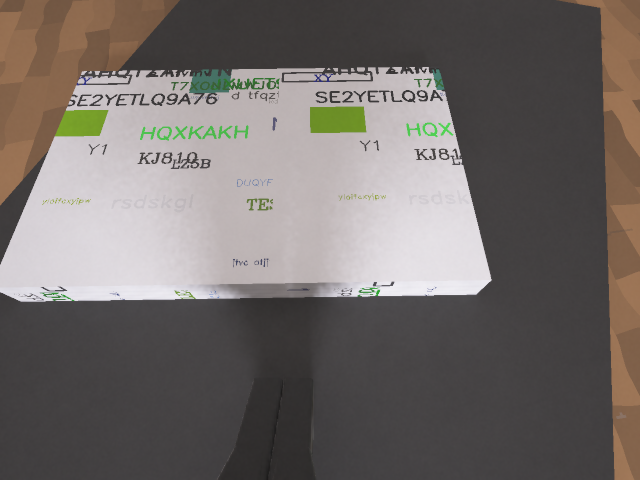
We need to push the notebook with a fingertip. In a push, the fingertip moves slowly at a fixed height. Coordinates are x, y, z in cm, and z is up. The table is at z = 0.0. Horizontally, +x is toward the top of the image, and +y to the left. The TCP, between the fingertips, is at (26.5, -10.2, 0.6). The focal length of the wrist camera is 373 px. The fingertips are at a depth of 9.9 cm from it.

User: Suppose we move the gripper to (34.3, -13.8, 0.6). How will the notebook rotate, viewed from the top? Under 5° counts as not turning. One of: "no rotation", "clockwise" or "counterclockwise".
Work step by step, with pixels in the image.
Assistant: The push goes from (284, 405) to (392, 173).
In the image, it goes mostly up.
The center of mass is at (255, 169).
The push's line passes right of the center of mass.
Pushing up, right of the center of mass, turns it counterclockwise.
Answer: counterclockwise

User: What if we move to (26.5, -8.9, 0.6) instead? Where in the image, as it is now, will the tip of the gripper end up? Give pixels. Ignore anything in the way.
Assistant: (235, 405)

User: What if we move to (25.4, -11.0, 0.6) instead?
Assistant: (312, 452)
